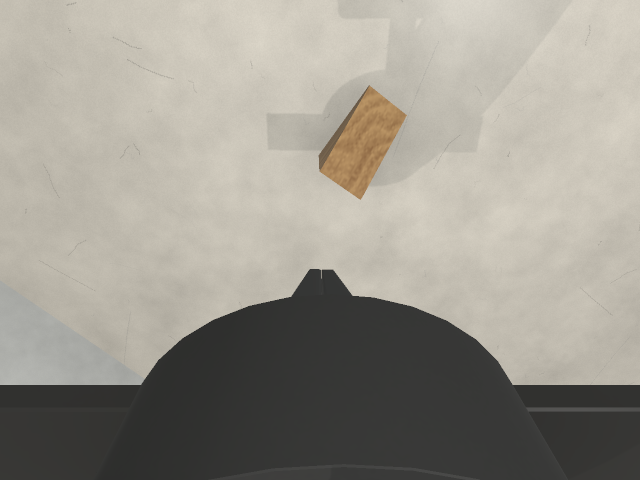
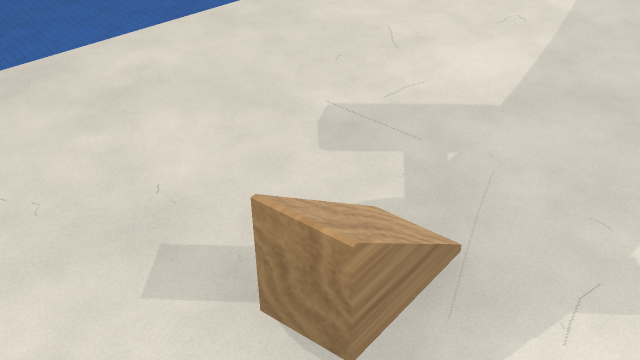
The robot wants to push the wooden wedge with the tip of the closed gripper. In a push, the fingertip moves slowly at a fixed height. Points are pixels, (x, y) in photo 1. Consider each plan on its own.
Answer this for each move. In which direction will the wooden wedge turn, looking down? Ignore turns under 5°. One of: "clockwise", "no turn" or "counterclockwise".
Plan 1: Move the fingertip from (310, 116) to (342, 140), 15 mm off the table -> no turn
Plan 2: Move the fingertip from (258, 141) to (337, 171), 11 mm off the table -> counterclockwise
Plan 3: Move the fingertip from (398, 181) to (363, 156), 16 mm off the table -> no turn
